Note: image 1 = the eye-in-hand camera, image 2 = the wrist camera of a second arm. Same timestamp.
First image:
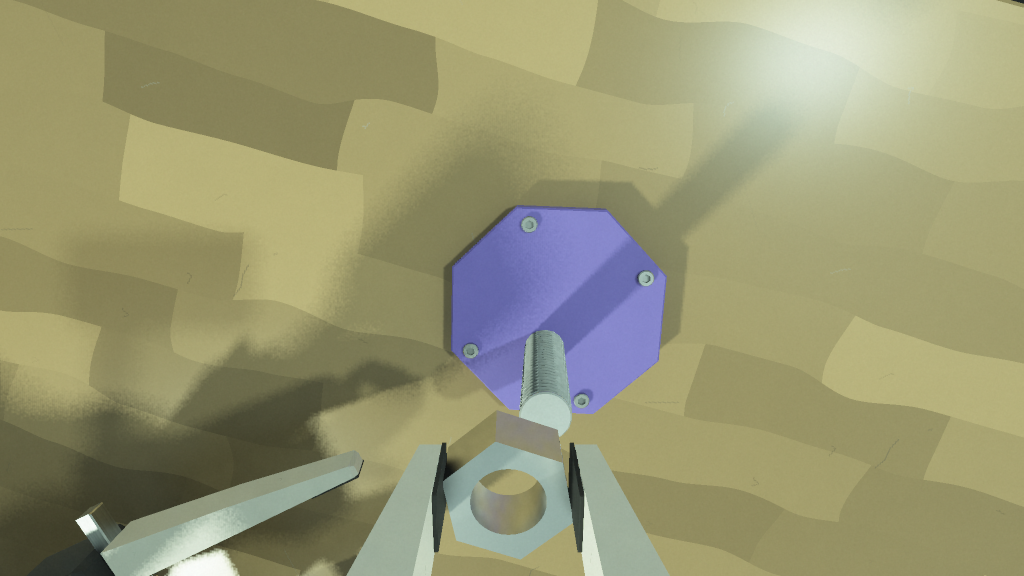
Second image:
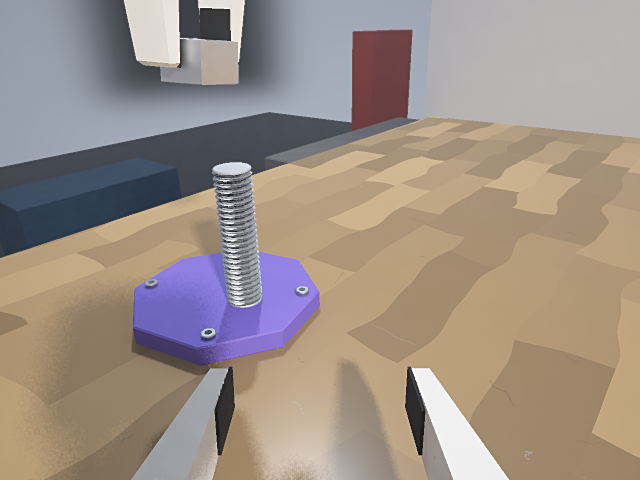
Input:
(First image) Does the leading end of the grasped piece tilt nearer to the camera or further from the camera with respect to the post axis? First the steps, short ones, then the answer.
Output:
Leading end at (508, 465)
10 mm back along its center line: (508, 491)
If it were straight, that would be at (505, 489)
The difference has a component of 2.5 px further from the camera
At about 4.13 px/mm, that's 2.5 / 4.13 = 0.6 mm
Its tail end leans asin(0.6 / 10) = 3° that way, so its leading end points nearer to the camera
Final answer: Nearer

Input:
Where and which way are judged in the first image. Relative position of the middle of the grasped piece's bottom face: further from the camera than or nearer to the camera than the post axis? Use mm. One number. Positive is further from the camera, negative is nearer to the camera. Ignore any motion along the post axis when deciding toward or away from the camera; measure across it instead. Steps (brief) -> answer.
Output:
The first image: leading end at (508, 465), post at (545, 417)
The second image: leading end at (199, 80), post at (231, 167)
Let g be the gap along the axis, d the offset away from the first image's camera, and s the offset to the right in the first image
s ≈ -9.1 mm
In the first image it looks 11.0 mm out along the axis: 0.43 g + 0.9 d + 0.06 s = 11.0
In the second image it looks 31.0 mm out along the axis: 0.96 g - 0.16 d + 0.21 s = 31.0
Solving: g = 33.7 mm, d = -3.3 mm
Final answer: -3.3

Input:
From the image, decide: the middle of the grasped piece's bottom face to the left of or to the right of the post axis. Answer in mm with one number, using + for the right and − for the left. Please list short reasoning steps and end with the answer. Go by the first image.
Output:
Leading end at (508, 465), post at (545, 417)
Gap along the axis ≈ 33.6 mm
Pushed straight on, it lands at (514, 404)
Its miss has a component of 31.4 px to the left
Scale that way ≈ 3.44 px/mm
Offset = 31.4 / 3.44 = 9.1 mm
Final answer: -9.1

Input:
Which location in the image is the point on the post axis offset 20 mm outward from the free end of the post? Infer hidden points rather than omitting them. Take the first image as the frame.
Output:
(546, 451)

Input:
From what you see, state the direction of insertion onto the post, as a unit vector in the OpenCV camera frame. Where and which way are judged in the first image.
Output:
[0.06, -0.22, 0.97]

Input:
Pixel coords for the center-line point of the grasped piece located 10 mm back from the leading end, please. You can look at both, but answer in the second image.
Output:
(198, 50)

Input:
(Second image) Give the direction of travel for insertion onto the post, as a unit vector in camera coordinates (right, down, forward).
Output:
[0.02, 0.91, 0.42]

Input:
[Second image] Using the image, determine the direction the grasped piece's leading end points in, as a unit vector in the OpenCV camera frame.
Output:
[-0.06, 0.92, 0.40]

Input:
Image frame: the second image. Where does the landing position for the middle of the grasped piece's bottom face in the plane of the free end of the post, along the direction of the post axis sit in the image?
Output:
(210, 172)

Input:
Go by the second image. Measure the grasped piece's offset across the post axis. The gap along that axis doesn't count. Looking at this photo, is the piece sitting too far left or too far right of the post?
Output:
It's sitting too far left.

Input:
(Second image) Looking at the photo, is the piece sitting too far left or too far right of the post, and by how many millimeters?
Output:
Too far left, 8.3 mm
